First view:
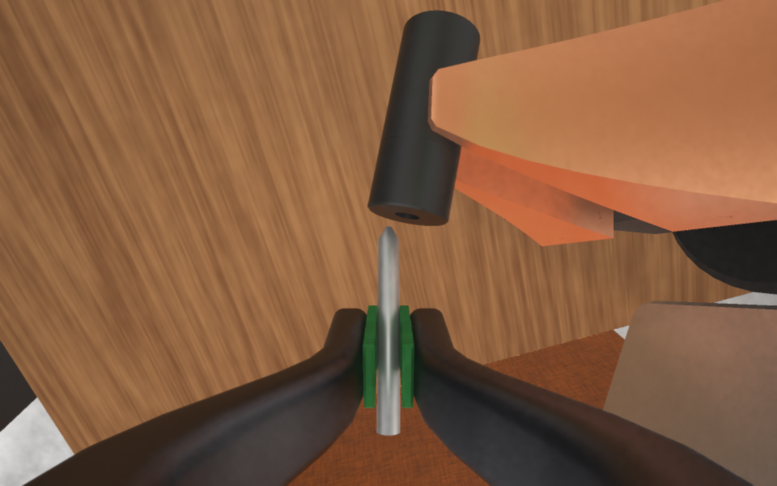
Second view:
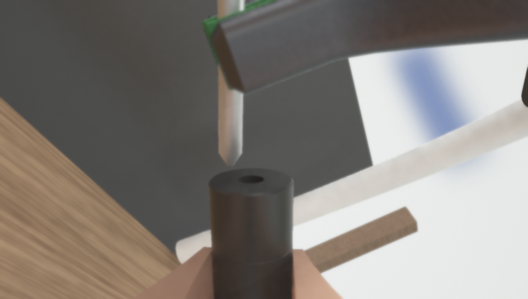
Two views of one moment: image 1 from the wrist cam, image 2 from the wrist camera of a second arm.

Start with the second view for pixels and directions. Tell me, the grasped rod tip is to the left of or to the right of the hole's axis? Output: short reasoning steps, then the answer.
Tip at (230, 164), hole at (251, 179)
Gap along the axis ≈ 2.3 mm
Pushed straight in, it lands at (230, 175)
Its miss has a component of 20.4 px to the left
Scale that way ≈ 4.97 px/mm
Offset = 20.4 / 4.97 = 4.1 mm
Answer: left
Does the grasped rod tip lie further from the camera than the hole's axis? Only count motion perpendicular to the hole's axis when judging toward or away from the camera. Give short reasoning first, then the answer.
The second view: tip at (230, 164), hole at (251, 179)
The first view: tip at (388, 227), hole at (407, 216)
Let g be the gap along the axis, d the offset away from the second view's camera, and s the offset to the right in the second view
s ≈ -4.1 mm
In the second view it looks 3.1 mm out along the axis: 0.95 g + 0.31 d + 0.01 s = 3.1
In the first view it looks -3.5 mm across the axis (right is positive): -0.99 d + 0.16 s = -3.5
Solving: g = 2.4 mm, d = 2.9 mm
Answer: yes
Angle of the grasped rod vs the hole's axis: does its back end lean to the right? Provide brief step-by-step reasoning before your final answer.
Tip at (230, 164)
30 mm back along its center line: (231, 5)
If it were straight, that would be at (225, 7)
The difference has a component of 6.4 px to the right
At about 5.68 px/mm, that's 6.4 / 5.68 = 1.1 mm
Its back end leans asin(1.1 / 30) = 2° that way, so its tip points to the left
Answer: yes
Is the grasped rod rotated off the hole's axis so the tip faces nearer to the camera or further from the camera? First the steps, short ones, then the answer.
If it were straight, the grasped rod would be seen about 75° from end-on
It's seen about 64° from end-on
Its back end leans 75 - 64 = 11° nearer to the camera, so its tip points further from the camera
Answer: further
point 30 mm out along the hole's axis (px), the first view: (379, 365)
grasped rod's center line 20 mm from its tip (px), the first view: (388, 323)
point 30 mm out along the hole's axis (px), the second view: (248, 19)
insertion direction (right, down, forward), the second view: [0.01, 0.97, 0.23]
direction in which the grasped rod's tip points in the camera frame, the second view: [-0.04, 0.92, 0.40]
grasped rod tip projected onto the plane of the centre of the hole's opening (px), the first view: (390, 216)
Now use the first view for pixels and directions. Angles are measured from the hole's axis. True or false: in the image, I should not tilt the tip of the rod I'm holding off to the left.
True
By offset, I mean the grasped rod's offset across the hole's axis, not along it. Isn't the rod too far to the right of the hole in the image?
No
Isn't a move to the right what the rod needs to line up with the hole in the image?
Yes
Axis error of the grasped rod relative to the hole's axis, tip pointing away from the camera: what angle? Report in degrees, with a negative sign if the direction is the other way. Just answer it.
1
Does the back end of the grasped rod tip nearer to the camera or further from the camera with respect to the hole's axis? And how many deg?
1 degree nearer
